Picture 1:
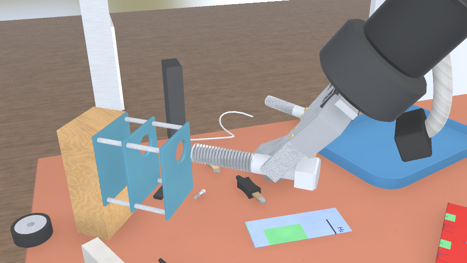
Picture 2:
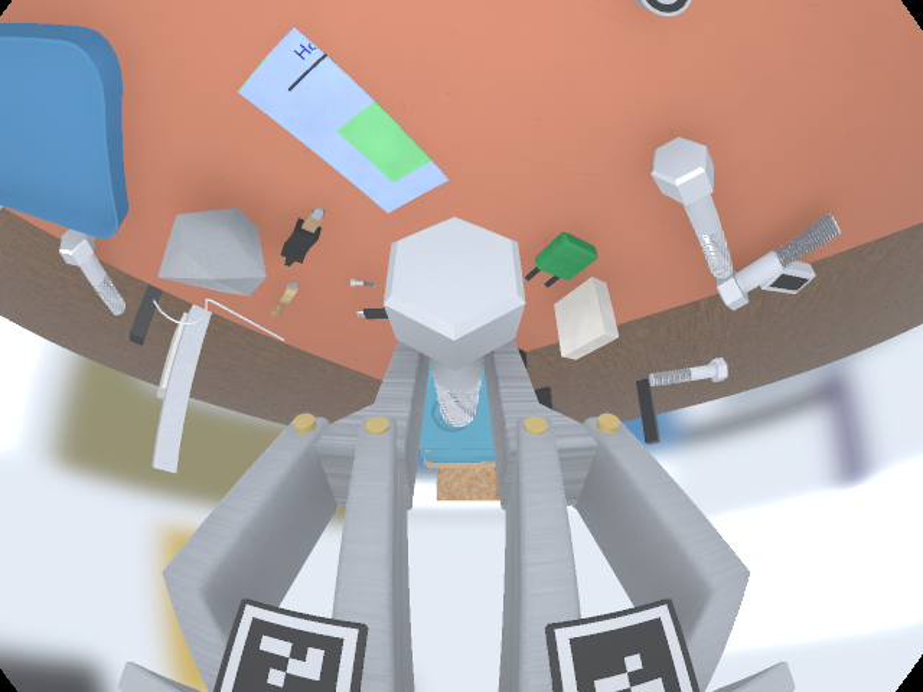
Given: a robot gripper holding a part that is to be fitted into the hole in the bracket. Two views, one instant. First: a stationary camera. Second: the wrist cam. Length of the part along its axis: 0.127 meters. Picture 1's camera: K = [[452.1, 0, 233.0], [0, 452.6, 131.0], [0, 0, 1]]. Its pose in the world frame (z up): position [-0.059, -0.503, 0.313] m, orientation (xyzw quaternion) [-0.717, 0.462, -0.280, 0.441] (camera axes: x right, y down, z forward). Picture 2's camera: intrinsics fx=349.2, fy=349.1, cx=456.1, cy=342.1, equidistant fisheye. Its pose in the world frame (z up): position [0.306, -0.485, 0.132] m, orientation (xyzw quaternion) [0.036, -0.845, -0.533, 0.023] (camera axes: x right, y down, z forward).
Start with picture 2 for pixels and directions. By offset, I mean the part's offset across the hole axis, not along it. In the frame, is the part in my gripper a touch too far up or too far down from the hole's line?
down
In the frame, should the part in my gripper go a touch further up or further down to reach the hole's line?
up
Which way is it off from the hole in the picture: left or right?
Right
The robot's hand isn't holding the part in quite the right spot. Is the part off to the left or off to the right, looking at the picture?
It's off to the right.
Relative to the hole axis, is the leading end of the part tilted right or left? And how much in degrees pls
right, 1°
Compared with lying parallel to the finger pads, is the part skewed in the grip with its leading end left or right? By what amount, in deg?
right, 1°
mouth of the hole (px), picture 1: (181, 151)
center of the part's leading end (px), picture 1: (194, 152)
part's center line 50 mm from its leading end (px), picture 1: (240, 160)
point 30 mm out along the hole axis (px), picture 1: (208, 155)
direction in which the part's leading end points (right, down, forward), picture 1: [-0.95, -0.15, 0.29]
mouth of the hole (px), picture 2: (452, 411)
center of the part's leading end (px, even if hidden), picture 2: (458, 410)
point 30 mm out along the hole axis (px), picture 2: (451, 397)
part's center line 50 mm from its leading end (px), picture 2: (457, 380)
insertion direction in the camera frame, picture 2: [0.00, 0.43, 0.90]
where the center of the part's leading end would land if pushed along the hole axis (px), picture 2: (458, 417)
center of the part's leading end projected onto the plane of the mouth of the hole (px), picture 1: (179, 149)
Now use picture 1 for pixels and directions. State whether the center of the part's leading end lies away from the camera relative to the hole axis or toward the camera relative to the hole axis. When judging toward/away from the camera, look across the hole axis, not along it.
toward
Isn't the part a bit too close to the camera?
Yes
